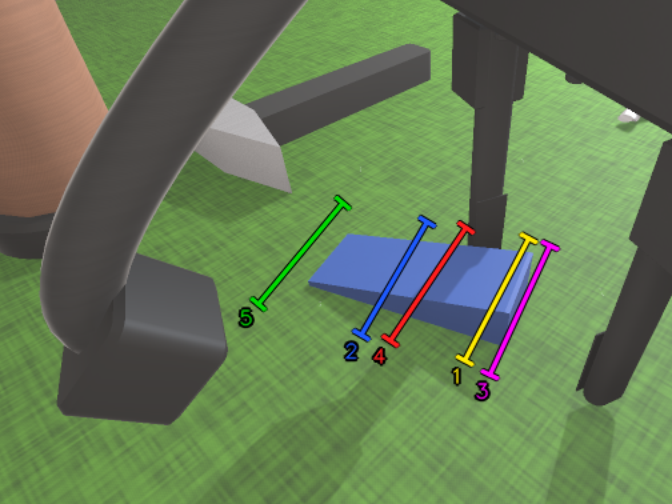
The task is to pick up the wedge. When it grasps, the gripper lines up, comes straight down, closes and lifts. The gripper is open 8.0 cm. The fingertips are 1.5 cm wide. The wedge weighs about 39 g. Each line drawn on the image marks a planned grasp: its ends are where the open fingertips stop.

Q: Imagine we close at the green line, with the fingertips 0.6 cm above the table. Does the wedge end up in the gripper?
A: No.
